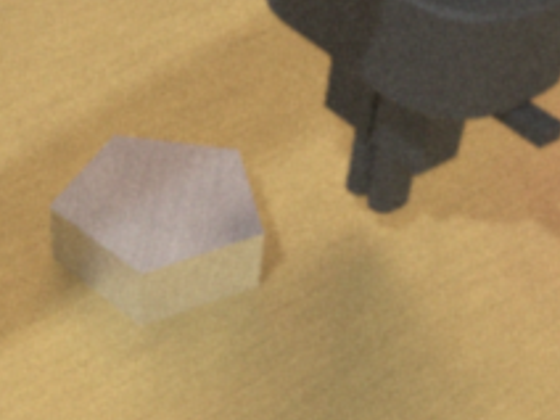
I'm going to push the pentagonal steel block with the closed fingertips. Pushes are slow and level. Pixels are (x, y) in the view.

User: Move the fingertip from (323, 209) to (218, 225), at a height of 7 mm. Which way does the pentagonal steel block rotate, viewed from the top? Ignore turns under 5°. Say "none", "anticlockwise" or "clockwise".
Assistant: none
